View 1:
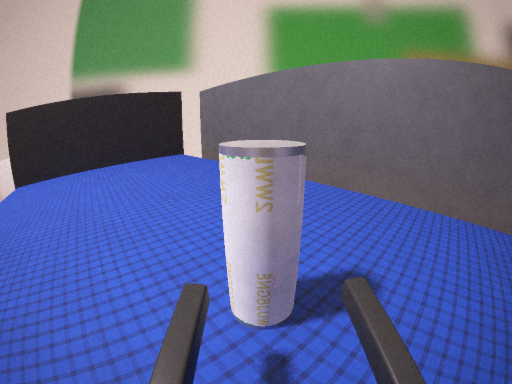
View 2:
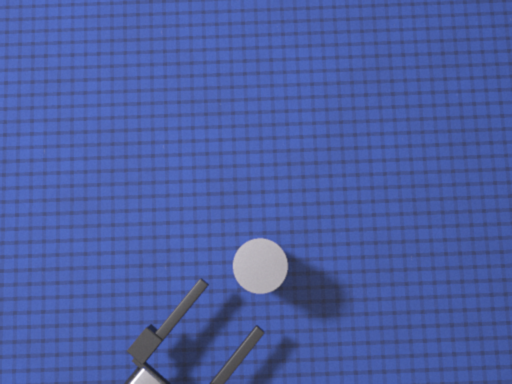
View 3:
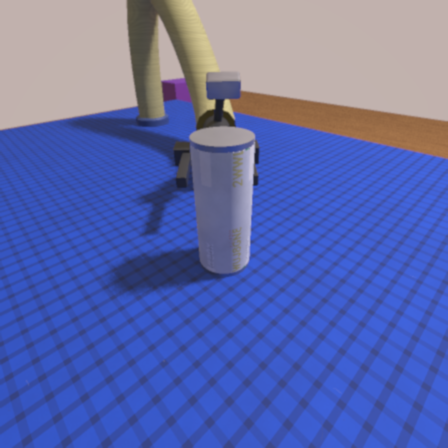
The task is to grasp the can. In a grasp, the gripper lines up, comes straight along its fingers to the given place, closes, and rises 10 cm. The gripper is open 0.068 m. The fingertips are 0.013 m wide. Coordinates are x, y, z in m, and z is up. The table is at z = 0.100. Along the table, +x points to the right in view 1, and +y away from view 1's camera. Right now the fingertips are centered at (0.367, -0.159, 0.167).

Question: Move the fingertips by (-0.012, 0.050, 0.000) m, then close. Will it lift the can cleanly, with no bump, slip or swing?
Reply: Yes
